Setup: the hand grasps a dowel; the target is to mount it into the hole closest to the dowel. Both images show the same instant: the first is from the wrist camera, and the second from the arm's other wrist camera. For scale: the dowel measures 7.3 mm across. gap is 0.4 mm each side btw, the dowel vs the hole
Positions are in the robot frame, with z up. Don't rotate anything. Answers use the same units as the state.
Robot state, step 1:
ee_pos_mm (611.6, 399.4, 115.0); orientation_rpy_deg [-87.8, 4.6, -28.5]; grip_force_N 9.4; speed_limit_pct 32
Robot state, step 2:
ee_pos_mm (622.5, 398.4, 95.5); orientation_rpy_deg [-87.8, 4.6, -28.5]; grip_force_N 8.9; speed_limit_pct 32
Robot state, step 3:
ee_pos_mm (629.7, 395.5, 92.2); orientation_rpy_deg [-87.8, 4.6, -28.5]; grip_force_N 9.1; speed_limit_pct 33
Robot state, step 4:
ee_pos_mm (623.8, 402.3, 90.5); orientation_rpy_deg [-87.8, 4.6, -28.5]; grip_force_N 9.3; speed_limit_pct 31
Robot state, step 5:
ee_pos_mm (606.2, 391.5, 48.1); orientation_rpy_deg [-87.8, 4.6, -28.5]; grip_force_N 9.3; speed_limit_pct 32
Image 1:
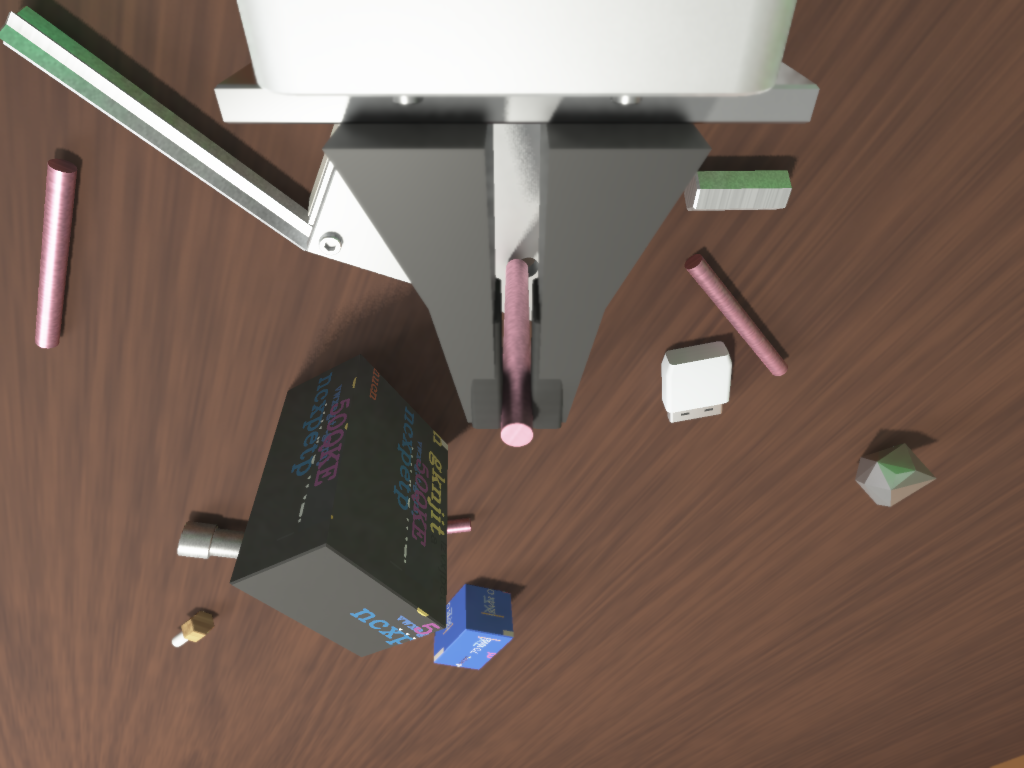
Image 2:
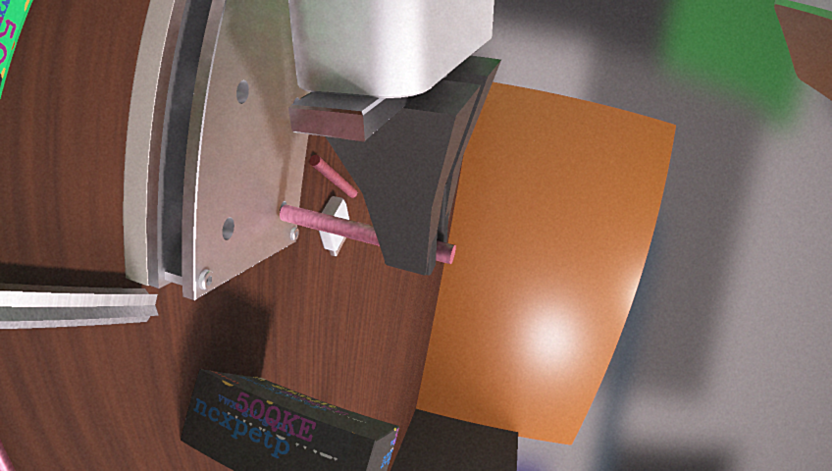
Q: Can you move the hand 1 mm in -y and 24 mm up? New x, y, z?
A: (606.2, 390.5, 72.1)
